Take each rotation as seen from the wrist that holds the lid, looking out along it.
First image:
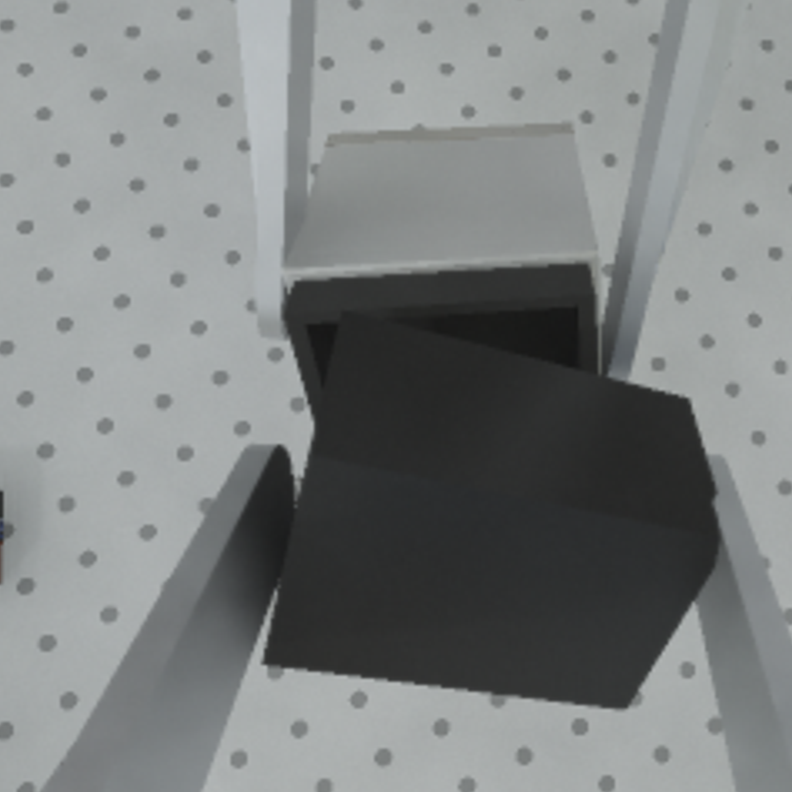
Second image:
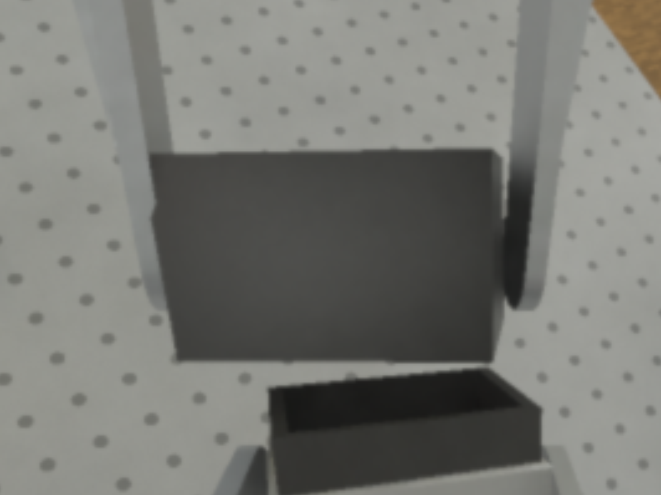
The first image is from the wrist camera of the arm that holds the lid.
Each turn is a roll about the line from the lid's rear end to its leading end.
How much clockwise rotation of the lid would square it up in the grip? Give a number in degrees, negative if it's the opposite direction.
-16
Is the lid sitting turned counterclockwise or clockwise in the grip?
clockwise
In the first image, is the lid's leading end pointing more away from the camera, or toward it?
away
